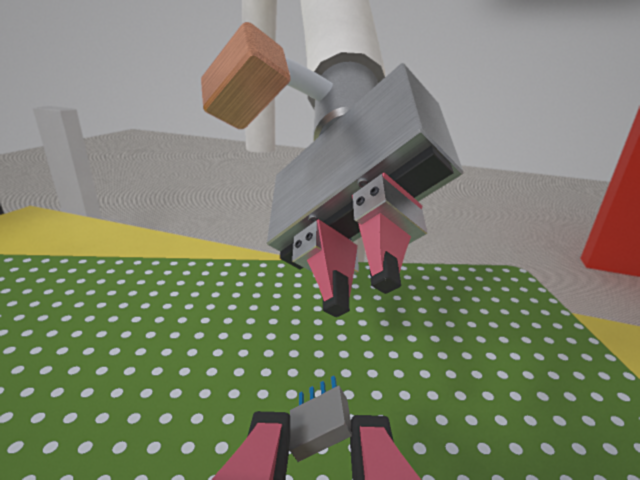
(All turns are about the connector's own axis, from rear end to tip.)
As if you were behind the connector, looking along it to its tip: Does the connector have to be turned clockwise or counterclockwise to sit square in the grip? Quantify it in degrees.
30 degrees clockwise

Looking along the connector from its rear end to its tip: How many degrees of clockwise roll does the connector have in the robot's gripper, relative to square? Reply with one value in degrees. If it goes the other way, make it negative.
-30
